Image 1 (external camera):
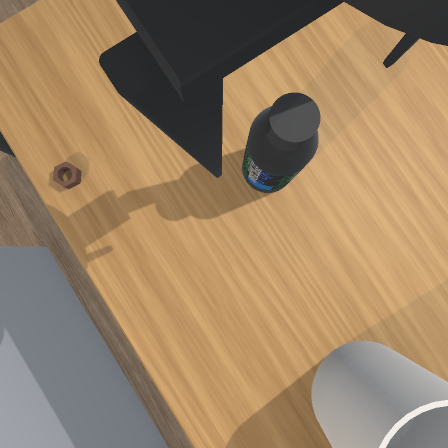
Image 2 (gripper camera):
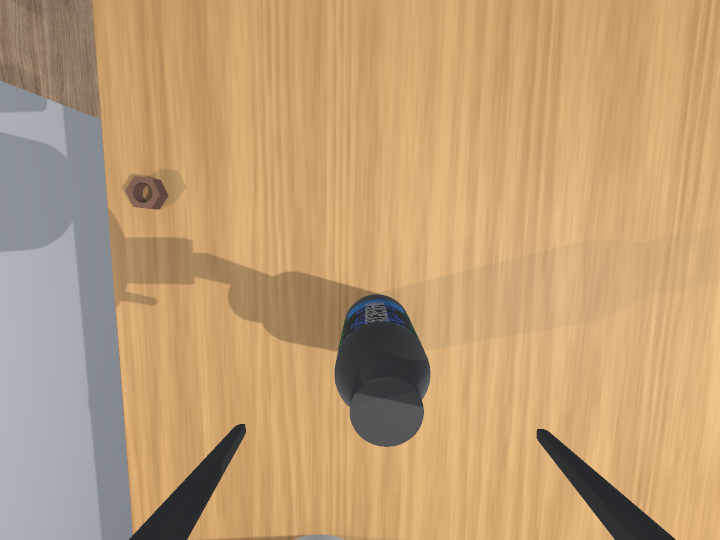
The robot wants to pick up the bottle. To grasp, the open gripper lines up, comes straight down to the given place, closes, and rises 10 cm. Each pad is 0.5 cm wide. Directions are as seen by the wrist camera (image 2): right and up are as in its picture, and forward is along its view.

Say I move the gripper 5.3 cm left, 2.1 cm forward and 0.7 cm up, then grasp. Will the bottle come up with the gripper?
No

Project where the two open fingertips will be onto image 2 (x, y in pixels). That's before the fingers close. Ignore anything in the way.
[136, 390] and [385, 394]
